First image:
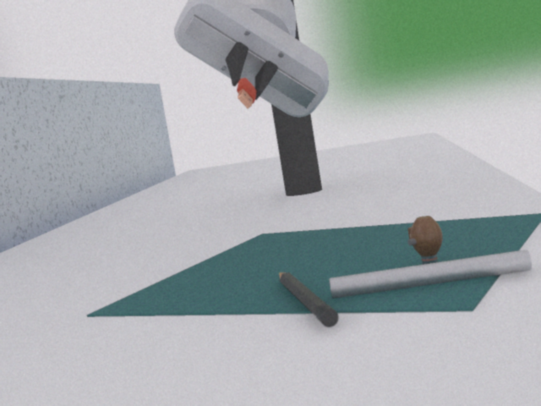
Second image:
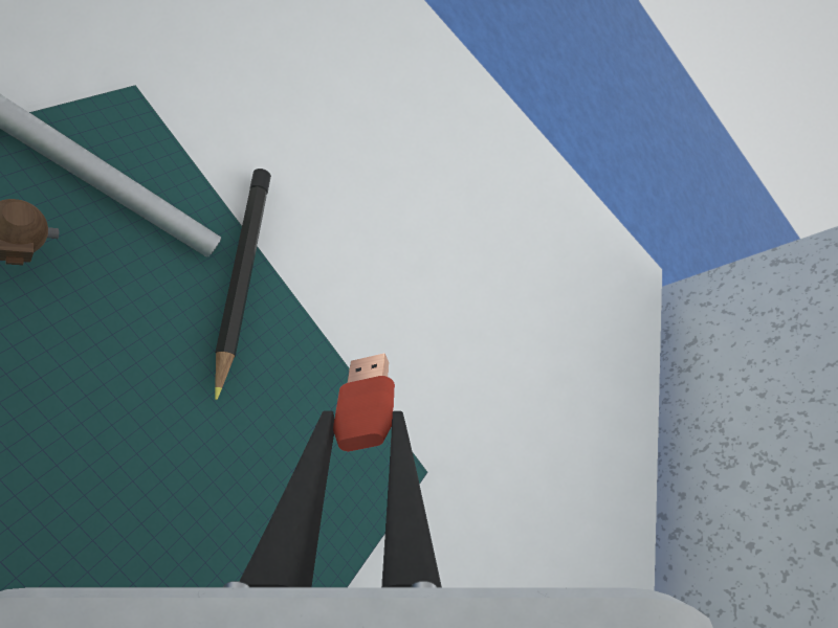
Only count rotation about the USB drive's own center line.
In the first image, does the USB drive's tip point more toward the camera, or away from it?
toward
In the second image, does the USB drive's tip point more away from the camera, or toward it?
away
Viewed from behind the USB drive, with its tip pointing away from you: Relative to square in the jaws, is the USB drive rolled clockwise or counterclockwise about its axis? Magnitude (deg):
16 deg counterclockwise
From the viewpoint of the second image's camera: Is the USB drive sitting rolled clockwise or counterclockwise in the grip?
counterclockwise
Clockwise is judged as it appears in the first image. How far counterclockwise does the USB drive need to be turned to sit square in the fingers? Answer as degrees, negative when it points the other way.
16
